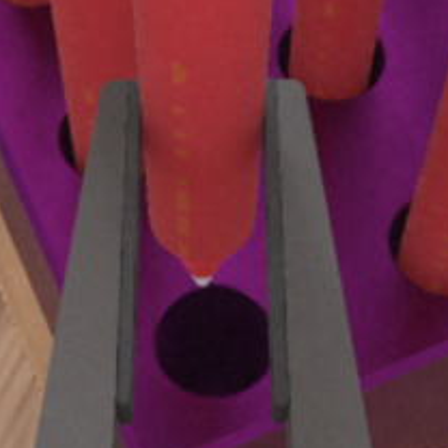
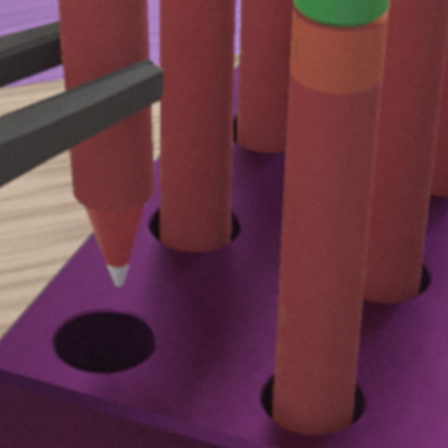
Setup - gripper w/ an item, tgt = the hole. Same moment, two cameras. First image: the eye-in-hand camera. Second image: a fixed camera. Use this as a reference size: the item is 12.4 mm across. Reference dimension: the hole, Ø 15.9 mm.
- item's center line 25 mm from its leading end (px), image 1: (202,186)
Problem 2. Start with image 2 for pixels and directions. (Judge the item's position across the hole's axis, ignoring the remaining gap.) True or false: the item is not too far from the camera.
False
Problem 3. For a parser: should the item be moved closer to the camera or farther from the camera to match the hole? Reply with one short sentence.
It should be moved closer to the camera.
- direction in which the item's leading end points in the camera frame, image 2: [-0.06, 0.79, 0.60]
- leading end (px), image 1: (202,281)
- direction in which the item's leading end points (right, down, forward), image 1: [0.00, 0.50, 0.86]
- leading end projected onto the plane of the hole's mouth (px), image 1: (202,308)
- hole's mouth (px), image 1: (215,339)
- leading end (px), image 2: (119,283)
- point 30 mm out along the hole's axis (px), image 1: (217,228)
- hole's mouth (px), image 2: (105,339)
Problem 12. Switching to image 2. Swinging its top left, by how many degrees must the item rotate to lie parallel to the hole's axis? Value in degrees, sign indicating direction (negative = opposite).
-1.4
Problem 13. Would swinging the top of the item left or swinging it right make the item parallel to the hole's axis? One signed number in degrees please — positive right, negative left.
1.4
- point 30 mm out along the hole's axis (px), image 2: (100,182)
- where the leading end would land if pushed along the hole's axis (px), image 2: (120,323)
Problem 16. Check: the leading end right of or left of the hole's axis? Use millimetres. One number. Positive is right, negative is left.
2.4
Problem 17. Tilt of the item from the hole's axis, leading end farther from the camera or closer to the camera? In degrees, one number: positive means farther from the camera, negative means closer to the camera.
1.1
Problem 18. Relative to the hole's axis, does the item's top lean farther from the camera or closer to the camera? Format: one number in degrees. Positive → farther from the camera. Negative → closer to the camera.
-1.1
